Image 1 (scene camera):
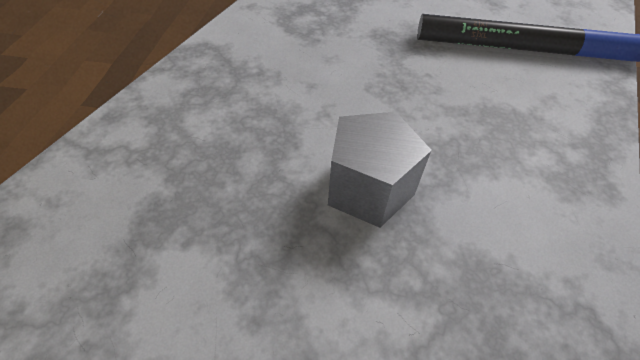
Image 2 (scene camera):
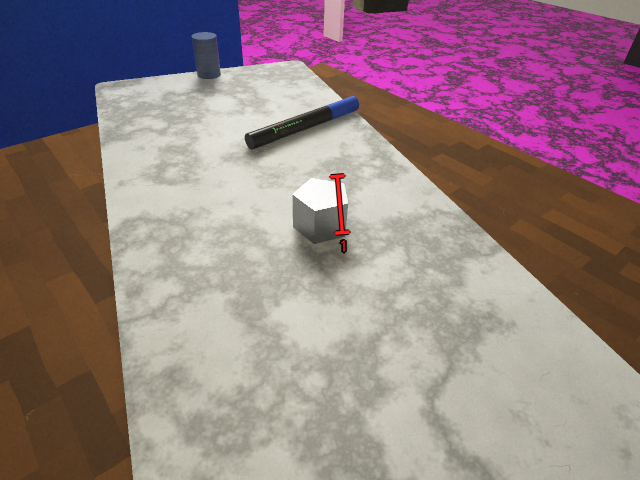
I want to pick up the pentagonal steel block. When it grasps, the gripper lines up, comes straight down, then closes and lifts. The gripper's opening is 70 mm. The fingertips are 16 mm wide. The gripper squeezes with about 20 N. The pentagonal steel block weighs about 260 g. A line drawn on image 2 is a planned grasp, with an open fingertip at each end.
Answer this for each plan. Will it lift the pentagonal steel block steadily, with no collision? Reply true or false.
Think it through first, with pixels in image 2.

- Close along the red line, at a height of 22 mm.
Open fingertips: (337, 176) and (342, 232)
Way in: clear.
The fingers overlap it by 8 mm from their tips.
Width at the pads: 32 mm
Once gripped, the pads press on it about 20° from head-on.
Weight: about 260 g
Center of mass: (321, 210), 13 mm horizontally from the middle of where it's gripped
The pads can hold that.
Answer: true
